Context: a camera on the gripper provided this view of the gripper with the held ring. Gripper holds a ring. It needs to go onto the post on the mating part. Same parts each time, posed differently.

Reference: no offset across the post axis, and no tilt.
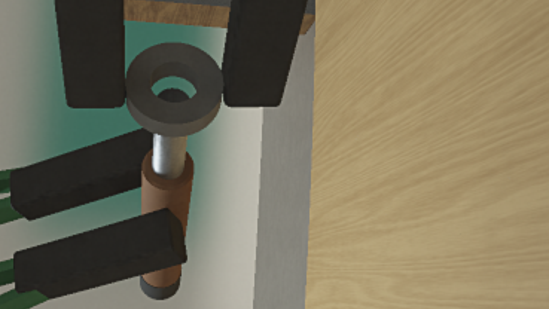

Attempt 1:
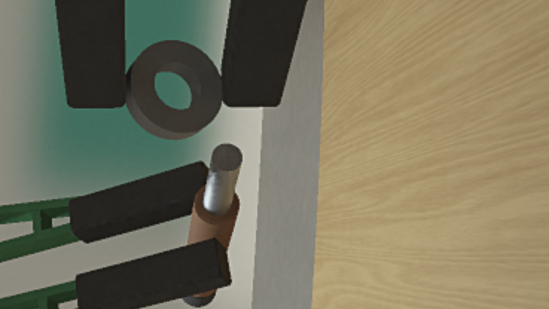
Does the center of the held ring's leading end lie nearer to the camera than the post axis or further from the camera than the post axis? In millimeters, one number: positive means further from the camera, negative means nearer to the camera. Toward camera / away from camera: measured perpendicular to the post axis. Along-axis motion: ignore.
-2.6
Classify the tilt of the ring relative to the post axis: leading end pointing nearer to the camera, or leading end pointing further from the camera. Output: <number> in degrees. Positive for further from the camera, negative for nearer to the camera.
7.8
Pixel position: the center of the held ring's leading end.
[168, 94]
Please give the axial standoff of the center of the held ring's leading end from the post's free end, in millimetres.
26.2 mm

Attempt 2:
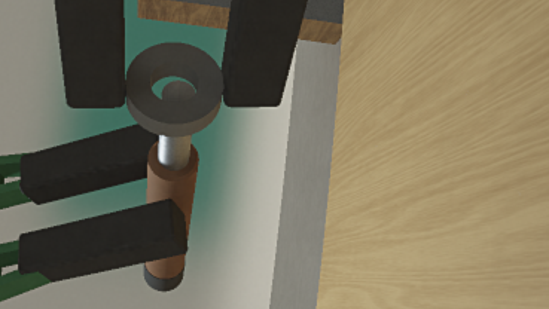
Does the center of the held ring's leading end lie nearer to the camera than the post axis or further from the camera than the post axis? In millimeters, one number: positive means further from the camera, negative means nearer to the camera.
-3.5
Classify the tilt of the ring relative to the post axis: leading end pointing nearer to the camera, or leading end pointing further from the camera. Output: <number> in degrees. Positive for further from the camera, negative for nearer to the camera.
0.0
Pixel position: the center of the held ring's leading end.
[173, 96]
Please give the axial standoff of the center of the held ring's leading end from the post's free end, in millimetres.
4.7 mm

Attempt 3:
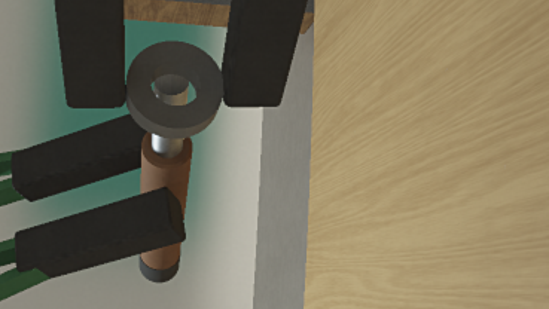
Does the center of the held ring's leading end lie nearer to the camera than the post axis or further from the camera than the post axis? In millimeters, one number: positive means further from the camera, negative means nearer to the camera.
-5.0
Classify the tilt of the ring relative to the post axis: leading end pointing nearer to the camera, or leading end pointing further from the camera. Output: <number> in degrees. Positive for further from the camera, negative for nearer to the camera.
6.0
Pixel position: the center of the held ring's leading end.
[172, 95]
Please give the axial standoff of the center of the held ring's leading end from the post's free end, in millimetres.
2.8 mm

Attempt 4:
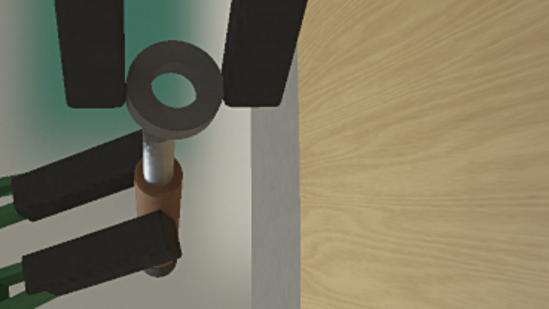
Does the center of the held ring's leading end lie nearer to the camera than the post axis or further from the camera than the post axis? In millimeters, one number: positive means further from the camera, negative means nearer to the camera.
-0.7
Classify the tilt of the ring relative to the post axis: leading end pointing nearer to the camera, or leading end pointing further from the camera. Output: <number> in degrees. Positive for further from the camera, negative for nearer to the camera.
4.6
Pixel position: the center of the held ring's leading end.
[172, 94]
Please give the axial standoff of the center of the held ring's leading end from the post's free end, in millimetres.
15.1 mm

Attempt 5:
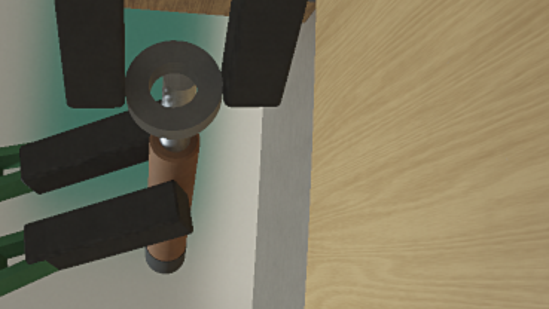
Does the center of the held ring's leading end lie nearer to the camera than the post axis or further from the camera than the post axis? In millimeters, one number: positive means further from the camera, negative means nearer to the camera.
-6.8
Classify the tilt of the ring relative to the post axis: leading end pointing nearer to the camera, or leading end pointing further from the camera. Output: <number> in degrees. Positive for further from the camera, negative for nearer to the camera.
9.5
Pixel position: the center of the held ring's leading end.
[174, 95]
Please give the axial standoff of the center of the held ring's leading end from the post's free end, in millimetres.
4.0 mm

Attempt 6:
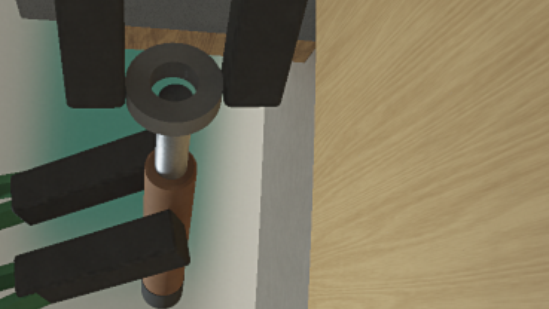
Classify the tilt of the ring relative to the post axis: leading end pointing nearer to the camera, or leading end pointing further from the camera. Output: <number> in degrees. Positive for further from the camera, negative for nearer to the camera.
0.0
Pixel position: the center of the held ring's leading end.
[173, 96]
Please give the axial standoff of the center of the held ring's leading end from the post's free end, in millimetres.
0.5 mm

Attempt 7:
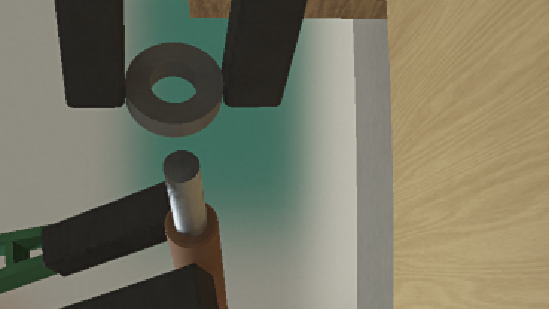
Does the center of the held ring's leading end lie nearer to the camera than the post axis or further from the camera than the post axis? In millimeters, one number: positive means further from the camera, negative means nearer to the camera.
12.5
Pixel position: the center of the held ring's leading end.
[173, 96]
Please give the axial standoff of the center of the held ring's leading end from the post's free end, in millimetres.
2.7 mm
